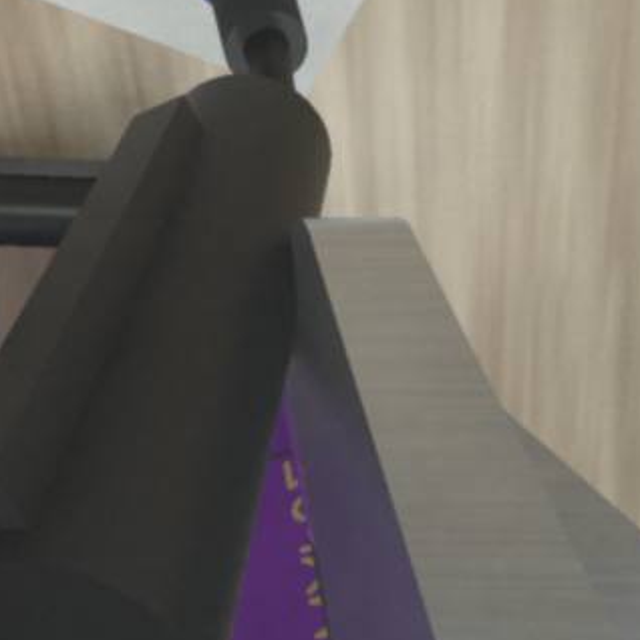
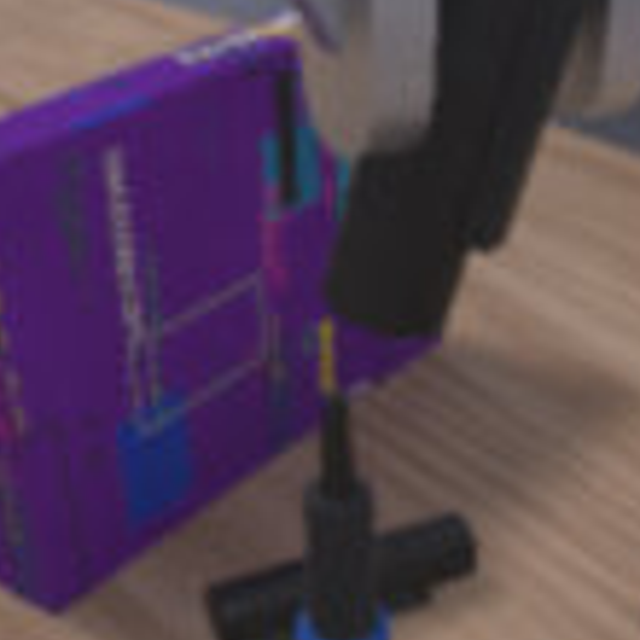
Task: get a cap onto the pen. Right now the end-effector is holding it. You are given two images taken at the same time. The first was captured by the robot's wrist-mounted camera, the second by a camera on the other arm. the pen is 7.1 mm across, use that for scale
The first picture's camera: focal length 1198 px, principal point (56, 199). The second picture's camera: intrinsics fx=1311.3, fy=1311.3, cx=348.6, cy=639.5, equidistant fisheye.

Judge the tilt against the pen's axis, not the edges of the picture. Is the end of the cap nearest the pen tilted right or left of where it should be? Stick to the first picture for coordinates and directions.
right

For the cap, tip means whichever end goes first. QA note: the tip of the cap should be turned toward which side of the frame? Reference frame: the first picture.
Left

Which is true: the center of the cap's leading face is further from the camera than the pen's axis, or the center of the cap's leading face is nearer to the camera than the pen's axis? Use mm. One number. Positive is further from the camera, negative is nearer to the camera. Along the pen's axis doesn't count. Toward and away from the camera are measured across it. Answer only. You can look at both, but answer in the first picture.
-3

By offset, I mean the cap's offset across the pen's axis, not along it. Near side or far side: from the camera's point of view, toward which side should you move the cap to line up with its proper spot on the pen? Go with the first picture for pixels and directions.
Far side

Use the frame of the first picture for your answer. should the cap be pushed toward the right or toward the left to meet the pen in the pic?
toward the right

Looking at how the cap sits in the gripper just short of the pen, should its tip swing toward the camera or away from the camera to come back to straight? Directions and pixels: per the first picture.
Its tip should swing 10° toward the camera.

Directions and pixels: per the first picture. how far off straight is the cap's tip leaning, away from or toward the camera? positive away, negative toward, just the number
+10°
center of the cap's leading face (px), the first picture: (246, 150)
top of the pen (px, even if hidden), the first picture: (283, 114)
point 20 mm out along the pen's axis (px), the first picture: (330, 293)
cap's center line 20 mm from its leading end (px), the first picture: (184, 322)
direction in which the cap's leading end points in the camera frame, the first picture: [0.29, -0.46, 0.84]
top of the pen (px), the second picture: (335, 395)
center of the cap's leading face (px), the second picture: (382, 309)
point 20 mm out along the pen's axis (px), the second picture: (326, 175)
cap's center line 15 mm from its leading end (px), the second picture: (433, 141)
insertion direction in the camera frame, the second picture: [0.03, 0.76, 0.66]
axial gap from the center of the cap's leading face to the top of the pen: 8 mm
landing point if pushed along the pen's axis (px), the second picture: (384, 394)
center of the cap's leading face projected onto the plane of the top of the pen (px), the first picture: (233, 88)
